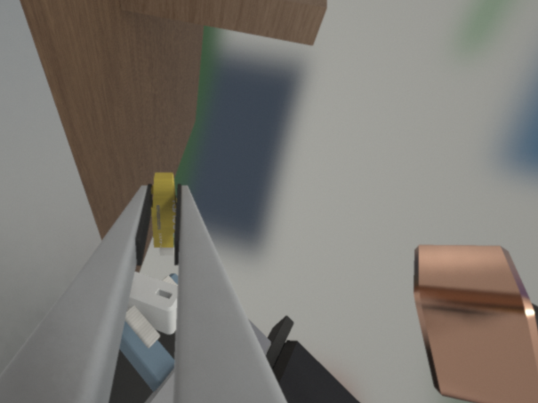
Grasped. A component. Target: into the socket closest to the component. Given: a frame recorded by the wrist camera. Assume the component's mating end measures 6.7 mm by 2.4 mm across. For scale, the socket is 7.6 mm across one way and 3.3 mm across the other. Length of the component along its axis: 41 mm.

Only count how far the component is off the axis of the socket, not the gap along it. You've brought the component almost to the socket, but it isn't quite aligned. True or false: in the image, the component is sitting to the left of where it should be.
False
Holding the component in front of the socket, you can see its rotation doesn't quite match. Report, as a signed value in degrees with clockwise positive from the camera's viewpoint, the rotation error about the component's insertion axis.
-24 degrees
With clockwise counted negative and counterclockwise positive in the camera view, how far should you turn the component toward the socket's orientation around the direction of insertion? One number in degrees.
-24°
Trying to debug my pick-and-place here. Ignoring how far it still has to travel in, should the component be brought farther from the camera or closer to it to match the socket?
Closer
